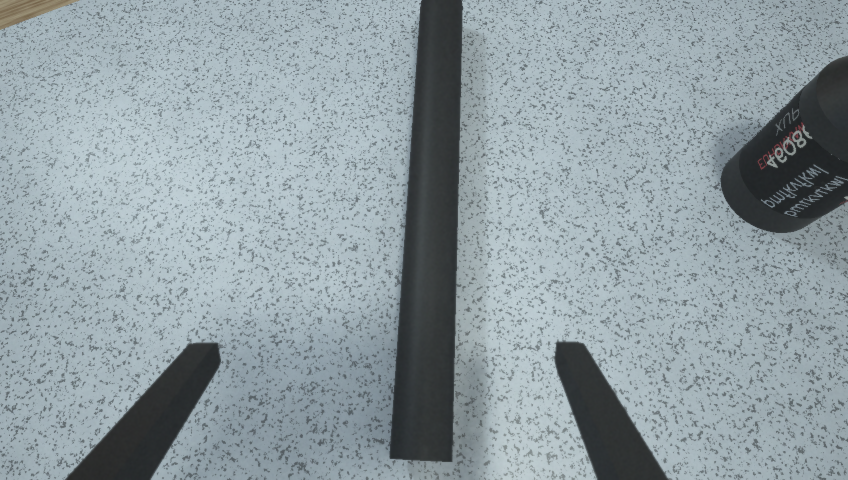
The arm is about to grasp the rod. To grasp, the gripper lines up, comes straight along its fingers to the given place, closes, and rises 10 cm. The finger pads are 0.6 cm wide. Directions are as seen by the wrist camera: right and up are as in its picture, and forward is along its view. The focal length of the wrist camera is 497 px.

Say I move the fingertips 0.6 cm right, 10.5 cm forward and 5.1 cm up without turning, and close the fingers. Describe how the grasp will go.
It's held firmly, and lifts cleanly.

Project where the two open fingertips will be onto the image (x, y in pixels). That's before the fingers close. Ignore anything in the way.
[331, 182] and [506, 182]

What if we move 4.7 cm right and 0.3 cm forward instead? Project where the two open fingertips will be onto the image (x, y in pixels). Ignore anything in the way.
[425, 348] and [754, 348]

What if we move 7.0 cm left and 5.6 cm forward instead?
[83, 314] and [307, 314]
